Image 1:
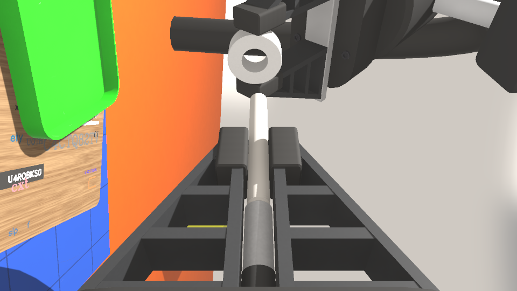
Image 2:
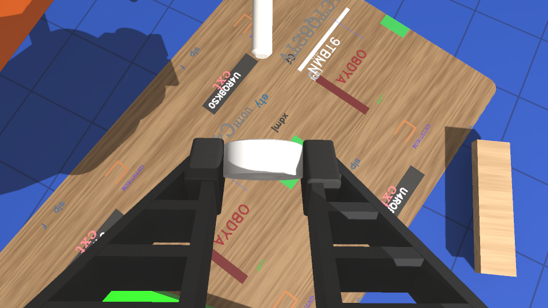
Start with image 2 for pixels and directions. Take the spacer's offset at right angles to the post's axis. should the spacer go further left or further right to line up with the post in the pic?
further left
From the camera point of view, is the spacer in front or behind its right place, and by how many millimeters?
Behind, 1.6 mm
